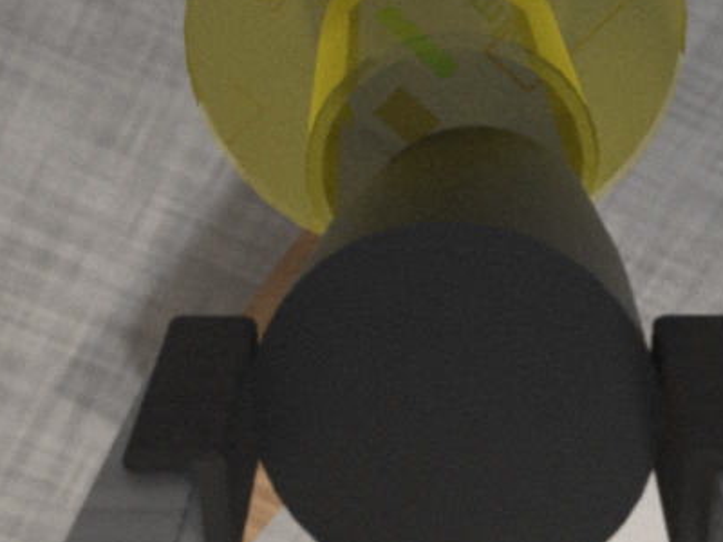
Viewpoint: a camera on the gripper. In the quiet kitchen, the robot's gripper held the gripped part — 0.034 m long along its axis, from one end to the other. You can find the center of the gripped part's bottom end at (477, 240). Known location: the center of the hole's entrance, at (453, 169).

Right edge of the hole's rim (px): (583, 152)
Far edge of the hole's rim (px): (468, 281)
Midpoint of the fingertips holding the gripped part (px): (454, 375)
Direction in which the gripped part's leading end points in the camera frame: [0.08, -0.20, 0.98]
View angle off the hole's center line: 28 degrees
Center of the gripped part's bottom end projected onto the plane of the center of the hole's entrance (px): (468, 176)
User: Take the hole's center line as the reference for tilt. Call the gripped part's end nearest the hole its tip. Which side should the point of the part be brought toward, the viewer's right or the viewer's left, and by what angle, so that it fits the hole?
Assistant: The viewer's left, 6°
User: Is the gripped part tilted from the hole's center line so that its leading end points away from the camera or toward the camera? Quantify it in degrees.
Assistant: Away, 10 degrees
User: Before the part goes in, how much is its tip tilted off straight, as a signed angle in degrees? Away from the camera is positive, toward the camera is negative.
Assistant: +10°
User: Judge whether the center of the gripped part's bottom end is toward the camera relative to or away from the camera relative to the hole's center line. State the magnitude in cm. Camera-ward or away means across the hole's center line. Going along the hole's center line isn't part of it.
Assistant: Away, 0.11 cm
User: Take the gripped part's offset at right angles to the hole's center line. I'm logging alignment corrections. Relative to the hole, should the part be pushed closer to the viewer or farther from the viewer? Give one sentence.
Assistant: It should be pushed closer to the viewer.
